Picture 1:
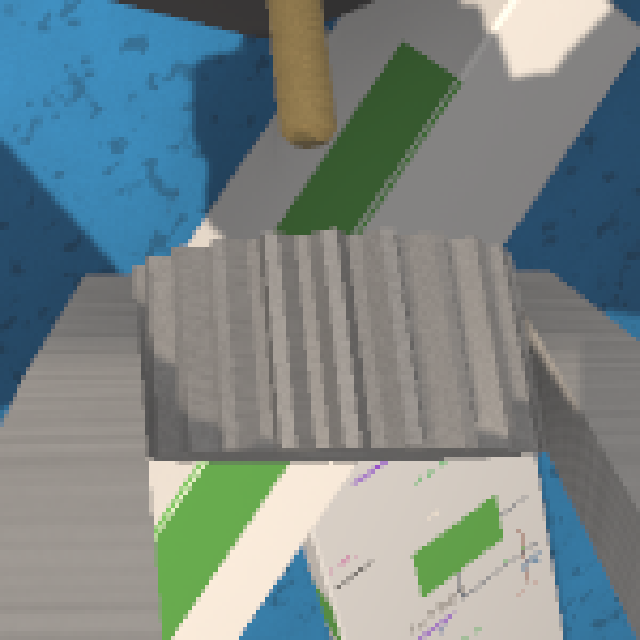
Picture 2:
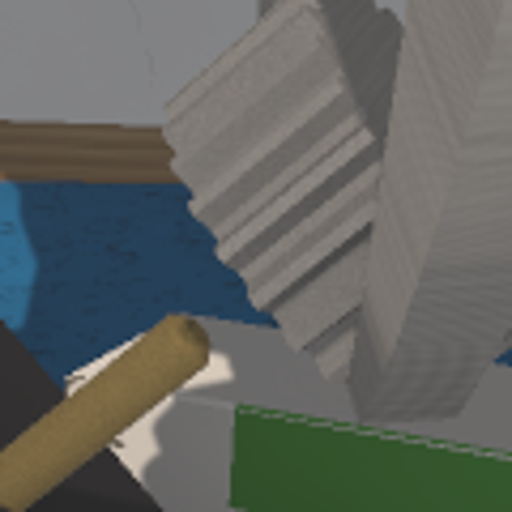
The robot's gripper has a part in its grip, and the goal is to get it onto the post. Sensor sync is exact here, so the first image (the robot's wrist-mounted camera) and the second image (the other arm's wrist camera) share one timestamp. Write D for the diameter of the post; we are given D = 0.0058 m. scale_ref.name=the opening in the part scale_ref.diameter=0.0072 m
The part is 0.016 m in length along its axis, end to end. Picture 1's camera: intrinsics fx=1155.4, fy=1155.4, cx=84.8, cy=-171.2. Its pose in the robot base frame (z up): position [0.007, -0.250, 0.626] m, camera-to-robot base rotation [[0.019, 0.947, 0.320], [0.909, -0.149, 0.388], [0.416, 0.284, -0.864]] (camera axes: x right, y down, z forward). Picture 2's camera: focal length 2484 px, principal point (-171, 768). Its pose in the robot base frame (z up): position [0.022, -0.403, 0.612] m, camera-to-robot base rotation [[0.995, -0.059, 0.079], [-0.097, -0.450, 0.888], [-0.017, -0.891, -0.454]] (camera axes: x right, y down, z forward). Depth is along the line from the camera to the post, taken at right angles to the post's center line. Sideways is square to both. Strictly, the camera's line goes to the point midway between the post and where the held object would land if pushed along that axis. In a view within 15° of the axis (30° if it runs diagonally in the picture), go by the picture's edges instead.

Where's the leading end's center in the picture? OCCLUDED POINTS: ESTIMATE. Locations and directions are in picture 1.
(317, 267)

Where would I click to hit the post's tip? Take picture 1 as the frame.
(309, 144)

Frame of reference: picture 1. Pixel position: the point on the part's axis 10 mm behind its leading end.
(329, 382)

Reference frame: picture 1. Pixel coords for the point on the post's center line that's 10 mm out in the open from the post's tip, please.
(320, 247)

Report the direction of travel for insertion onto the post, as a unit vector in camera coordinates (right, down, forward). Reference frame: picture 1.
[-0.01, -0.86, 0.51]

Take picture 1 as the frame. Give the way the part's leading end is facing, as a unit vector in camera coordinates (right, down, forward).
[-0.01, -0.86, 0.51]

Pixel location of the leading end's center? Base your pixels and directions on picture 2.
(298, 254)

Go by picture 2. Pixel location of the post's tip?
(198, 332)

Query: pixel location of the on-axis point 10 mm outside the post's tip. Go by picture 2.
(282, 264)

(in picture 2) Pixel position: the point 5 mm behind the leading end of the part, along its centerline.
(343, 218)

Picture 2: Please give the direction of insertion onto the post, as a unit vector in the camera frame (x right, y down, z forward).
[-0.67, 0.51, 0.54]

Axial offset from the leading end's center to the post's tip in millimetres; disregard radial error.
11.8 mm

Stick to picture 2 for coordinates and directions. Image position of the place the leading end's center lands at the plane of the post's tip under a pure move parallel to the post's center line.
(197, 335)

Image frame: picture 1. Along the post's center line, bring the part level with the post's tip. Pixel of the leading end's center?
(304, 143)

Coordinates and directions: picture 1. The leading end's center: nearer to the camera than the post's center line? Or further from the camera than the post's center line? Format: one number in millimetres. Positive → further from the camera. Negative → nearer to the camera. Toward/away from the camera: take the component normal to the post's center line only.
-0.3

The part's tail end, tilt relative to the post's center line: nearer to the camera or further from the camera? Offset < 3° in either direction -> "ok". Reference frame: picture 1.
ok

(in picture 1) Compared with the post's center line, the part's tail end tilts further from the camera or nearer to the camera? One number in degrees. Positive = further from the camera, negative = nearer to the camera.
0.0
